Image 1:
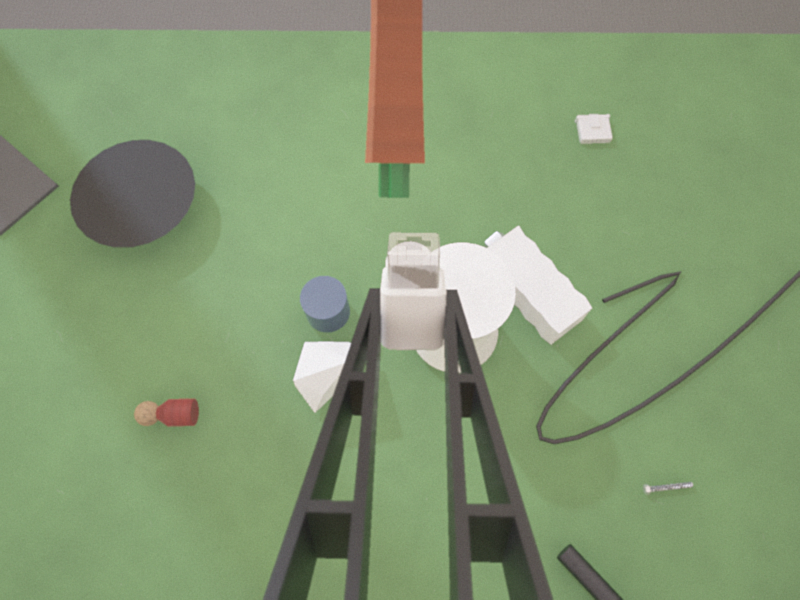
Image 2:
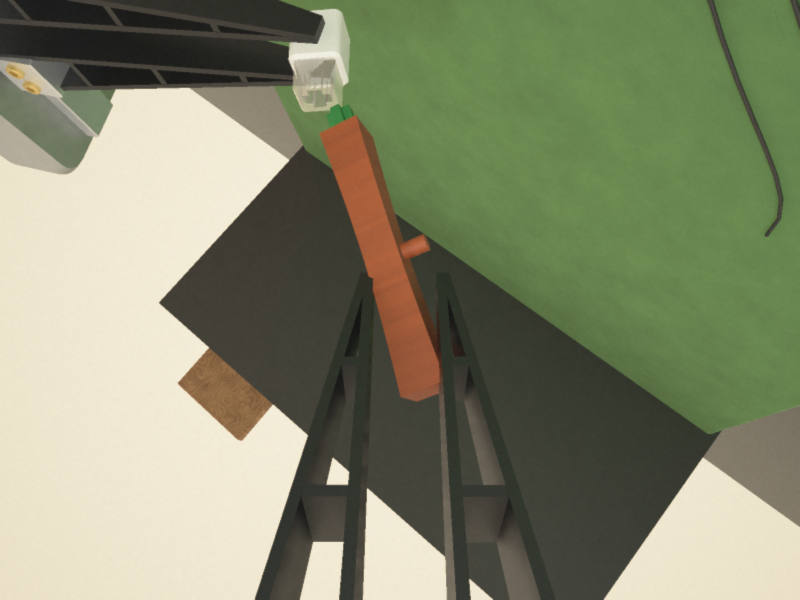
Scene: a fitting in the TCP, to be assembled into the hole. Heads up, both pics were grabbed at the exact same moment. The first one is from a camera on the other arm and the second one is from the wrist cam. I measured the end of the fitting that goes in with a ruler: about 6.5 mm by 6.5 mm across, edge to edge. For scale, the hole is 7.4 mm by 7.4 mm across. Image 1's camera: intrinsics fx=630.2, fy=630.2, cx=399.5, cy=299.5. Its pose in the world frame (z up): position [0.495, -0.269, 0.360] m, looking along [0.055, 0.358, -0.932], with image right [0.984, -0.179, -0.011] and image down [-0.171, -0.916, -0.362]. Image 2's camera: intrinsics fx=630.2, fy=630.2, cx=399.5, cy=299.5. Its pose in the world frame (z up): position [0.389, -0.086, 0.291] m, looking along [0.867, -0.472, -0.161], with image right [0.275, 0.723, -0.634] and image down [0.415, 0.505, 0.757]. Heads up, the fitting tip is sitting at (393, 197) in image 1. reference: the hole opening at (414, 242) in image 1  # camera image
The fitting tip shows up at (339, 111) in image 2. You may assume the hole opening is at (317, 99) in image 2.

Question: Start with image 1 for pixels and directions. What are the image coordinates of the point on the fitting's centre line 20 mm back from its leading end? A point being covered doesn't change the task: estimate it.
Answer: (394, 103)

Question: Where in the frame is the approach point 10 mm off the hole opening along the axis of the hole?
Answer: (414, 198)

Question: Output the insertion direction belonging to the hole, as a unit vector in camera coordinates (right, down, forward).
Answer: [0.00, 0.87, 0.49]

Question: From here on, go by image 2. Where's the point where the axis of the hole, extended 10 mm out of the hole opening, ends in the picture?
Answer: (316, 131)

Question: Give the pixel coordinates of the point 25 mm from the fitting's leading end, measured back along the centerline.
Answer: (365, 193)

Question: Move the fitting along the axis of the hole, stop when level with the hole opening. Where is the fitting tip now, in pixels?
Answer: (340, 86)

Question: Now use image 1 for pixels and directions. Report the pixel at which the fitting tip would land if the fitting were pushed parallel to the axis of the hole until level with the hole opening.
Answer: (393, 229)

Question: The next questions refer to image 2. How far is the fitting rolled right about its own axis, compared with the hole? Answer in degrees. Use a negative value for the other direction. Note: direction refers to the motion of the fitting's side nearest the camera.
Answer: -12.3

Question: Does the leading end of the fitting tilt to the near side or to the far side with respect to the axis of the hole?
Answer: far side

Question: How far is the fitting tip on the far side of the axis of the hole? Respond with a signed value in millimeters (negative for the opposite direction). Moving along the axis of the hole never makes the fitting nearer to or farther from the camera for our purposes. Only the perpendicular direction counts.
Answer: -6.3

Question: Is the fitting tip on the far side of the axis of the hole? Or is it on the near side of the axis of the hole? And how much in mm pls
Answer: 6.3 mm to the near side

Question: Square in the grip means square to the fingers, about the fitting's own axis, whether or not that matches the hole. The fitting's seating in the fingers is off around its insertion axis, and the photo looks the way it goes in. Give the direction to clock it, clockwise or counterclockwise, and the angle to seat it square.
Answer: clockwise, 19.2°

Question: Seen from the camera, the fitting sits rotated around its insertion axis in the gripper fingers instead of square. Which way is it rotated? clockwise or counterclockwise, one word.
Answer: counterclockwise

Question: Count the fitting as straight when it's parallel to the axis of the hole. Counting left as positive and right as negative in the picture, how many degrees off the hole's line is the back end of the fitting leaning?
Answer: -16.9°

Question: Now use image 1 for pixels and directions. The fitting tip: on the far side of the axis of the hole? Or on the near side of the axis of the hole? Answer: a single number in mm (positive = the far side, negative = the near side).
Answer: 7.2
